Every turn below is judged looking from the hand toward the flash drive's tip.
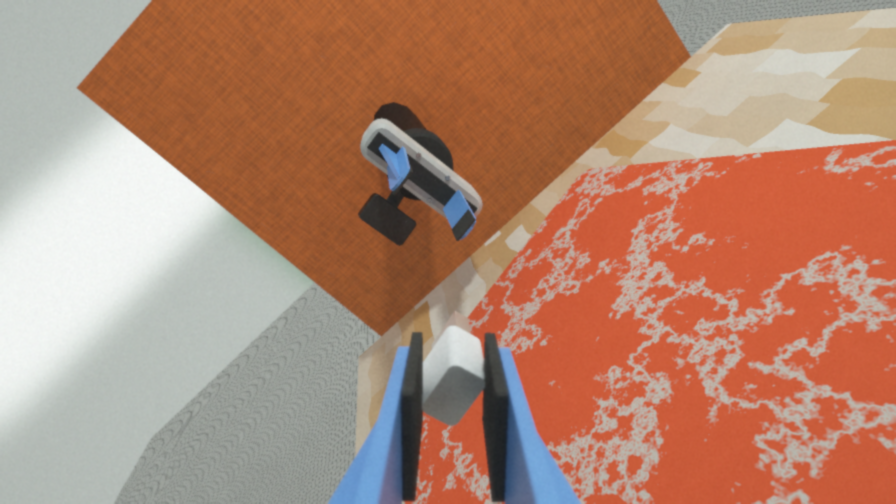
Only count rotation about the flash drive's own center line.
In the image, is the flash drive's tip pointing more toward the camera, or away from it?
away

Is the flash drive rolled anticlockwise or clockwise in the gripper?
clockwise
